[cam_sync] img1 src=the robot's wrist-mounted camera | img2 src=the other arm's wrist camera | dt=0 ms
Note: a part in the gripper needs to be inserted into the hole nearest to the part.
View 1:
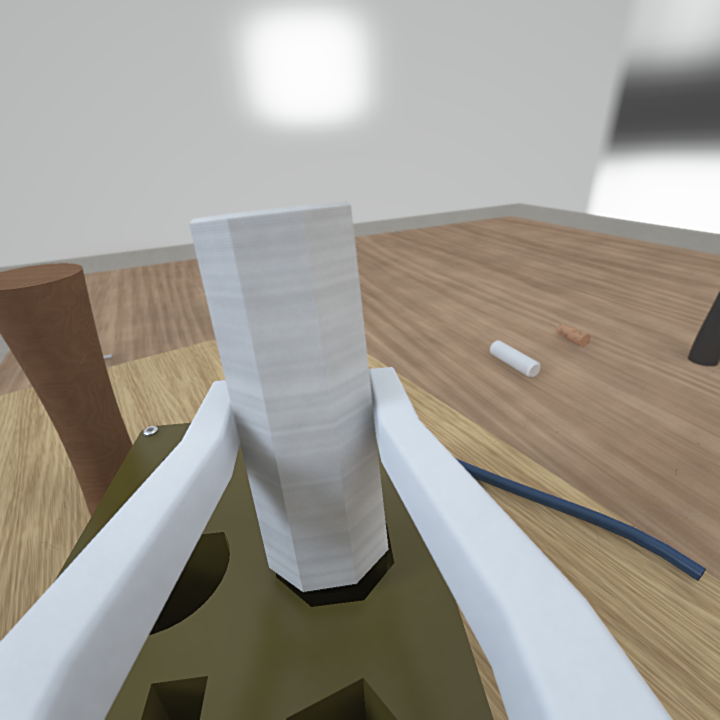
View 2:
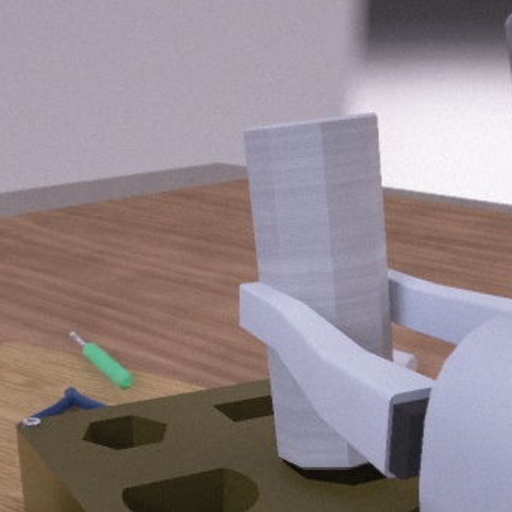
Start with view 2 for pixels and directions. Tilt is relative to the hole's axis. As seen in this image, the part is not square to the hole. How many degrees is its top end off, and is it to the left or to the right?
7 degrees, to the left
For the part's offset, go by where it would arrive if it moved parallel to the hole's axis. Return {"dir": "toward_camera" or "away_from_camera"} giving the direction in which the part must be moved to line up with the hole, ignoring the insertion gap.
{"dir": "away_from_camera"}
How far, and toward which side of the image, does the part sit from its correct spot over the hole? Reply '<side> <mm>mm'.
left 1.3mm
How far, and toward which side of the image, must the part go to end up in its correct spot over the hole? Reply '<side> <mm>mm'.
right 1.3mm
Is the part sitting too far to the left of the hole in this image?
Yes
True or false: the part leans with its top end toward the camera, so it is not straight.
False
